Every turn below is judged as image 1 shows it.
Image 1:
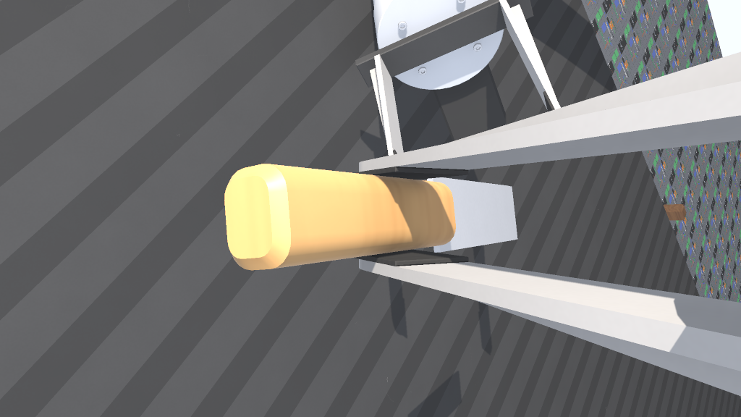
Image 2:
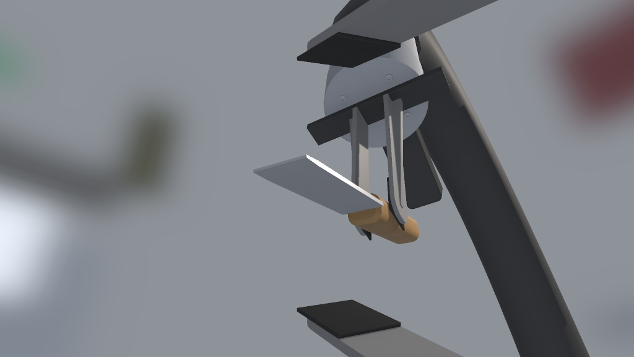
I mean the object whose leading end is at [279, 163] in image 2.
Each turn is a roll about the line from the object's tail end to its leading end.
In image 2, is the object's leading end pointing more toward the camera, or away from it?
toward
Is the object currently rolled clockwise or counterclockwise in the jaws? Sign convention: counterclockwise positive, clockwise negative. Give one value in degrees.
6
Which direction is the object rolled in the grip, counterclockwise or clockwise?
counterclockwise
